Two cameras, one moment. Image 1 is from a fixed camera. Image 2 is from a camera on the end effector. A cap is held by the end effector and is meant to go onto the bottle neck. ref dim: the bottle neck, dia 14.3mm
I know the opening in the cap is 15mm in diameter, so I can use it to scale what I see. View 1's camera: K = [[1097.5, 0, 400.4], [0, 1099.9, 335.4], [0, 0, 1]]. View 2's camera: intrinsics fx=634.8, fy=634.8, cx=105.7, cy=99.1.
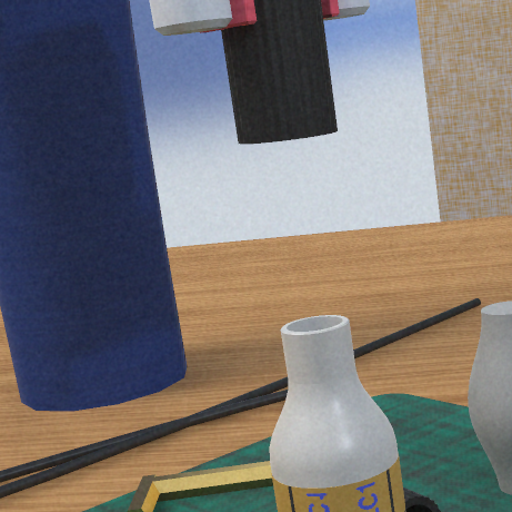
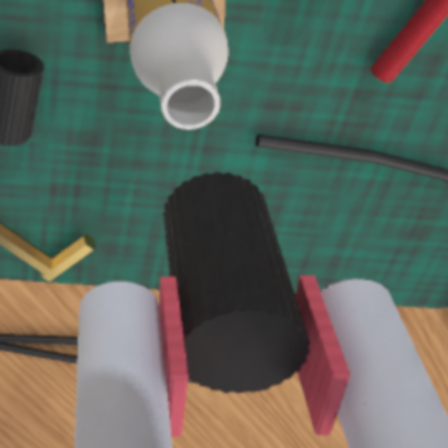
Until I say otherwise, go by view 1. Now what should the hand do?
It's lined up and straight, so slide it straight on.
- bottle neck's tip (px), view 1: (314, 323)
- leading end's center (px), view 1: (288, 137)
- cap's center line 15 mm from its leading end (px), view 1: (277, 59)
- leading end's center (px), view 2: (214, 212)
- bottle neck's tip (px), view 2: (190, 105)
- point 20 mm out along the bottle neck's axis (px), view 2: (201, 155)
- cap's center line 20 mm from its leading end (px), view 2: (231, 294)
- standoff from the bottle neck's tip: 38 mm
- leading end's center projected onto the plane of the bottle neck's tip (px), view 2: (190, 104)
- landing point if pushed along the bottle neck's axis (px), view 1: (315, 323)
